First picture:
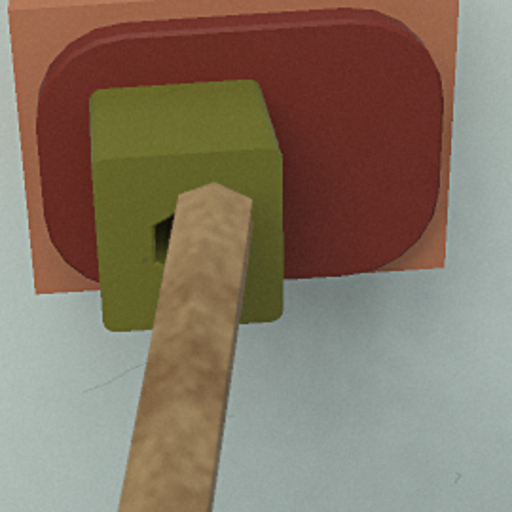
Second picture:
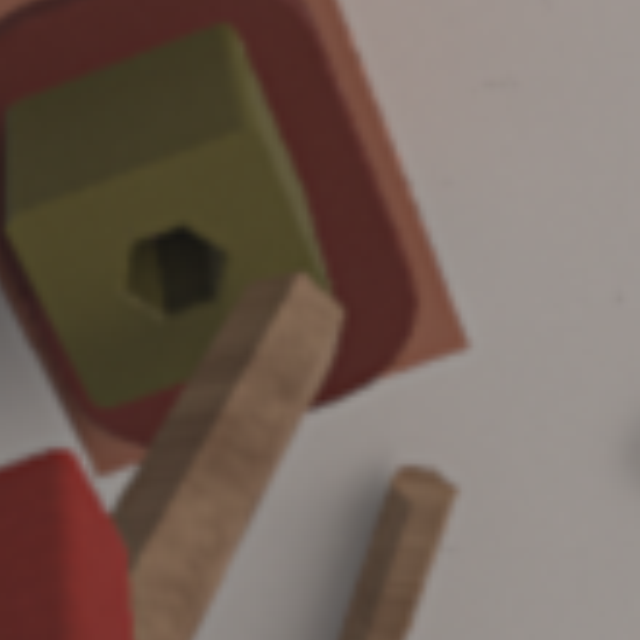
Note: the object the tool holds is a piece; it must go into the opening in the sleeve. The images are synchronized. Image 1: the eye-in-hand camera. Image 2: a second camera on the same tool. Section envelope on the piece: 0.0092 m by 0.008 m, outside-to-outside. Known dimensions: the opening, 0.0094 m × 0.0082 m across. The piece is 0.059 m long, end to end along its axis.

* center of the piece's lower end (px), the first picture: (216, 212)
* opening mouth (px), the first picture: (190, 243)
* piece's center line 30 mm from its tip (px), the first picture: (178, 437)
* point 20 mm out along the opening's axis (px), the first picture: (204, 333)
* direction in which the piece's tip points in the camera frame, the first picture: [0.18, -0.72, 0.67]
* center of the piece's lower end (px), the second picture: (291, 319)
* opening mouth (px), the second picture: (174, 273)
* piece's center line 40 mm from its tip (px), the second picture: (139, 595)
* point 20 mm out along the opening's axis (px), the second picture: (194, 410)
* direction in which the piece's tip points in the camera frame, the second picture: [0.36, -0.37, 0.86]
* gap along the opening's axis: 9.0 mm
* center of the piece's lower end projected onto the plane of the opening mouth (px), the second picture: (277, 261)
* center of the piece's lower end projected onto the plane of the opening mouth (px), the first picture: (208, 175)
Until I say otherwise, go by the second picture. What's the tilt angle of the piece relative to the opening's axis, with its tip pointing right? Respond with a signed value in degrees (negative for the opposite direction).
21
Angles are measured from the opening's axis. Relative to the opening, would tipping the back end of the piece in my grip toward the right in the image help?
Yes
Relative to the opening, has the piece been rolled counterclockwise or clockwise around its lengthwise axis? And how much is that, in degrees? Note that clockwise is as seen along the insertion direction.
0°
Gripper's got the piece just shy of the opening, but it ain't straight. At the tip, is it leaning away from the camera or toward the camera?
Away
